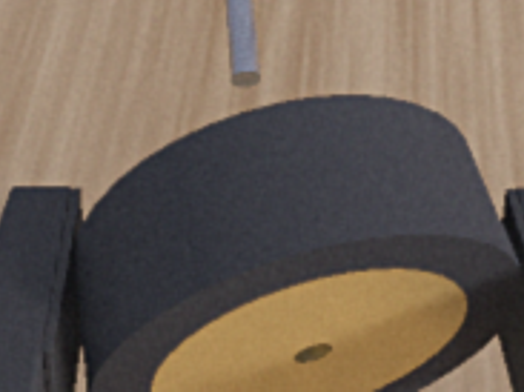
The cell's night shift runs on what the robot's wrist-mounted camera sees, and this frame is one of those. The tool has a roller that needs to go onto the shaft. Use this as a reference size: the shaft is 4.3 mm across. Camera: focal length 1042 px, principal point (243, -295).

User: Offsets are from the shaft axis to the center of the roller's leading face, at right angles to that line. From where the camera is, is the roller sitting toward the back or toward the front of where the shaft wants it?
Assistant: back
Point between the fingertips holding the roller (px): (291, 249)
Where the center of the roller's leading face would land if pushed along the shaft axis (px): (264, 83)
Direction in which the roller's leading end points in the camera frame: [-0.22, -0.59, 0.77]
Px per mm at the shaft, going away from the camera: 3.9
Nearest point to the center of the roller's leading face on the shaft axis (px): (256, 208)
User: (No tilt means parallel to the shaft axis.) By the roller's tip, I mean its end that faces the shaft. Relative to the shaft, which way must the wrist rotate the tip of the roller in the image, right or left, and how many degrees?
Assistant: Right, 8.8 degrees
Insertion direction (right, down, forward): [-0.07, -0.63, 0.77]
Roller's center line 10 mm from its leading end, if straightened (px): (284, 295)
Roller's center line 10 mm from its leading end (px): (297, 292)
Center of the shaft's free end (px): (245, 79)
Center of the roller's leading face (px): (276, 211)
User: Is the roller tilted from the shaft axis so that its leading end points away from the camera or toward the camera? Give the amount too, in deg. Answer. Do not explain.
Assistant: 1.1° away
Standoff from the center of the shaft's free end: 17.8 mm
